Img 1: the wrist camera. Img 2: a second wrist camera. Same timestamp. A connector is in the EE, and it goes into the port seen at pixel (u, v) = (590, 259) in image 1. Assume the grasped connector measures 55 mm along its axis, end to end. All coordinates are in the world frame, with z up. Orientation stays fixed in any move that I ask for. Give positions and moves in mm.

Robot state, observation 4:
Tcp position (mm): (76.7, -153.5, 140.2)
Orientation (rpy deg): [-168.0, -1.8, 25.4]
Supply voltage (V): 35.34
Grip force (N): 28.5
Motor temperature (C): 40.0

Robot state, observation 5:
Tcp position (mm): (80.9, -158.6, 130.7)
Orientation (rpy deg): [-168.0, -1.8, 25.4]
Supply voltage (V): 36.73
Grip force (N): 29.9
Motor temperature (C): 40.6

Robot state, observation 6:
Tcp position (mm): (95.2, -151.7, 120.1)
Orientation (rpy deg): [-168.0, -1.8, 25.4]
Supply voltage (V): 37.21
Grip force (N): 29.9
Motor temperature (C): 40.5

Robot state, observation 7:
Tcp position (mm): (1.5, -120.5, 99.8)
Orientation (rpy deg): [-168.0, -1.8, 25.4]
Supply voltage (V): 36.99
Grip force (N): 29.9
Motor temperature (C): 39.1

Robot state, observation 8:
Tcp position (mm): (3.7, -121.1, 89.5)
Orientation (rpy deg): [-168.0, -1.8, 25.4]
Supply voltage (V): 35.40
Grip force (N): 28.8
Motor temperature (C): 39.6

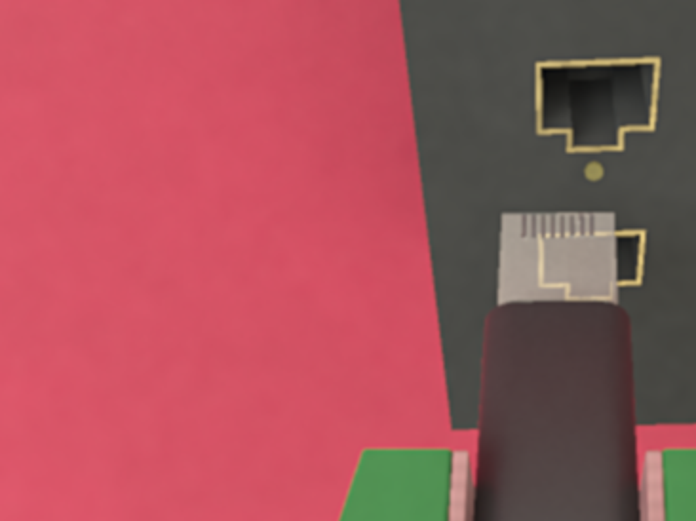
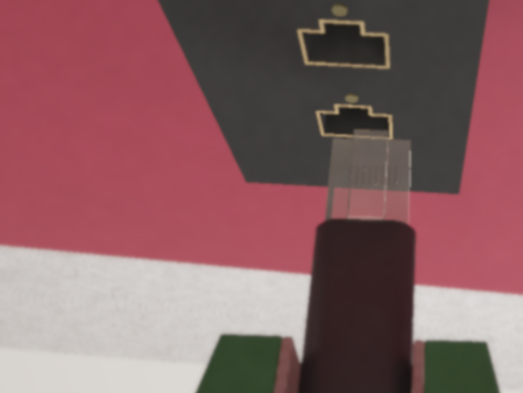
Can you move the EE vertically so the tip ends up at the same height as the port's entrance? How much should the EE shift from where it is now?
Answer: (0.0, 0.0, -10.5)
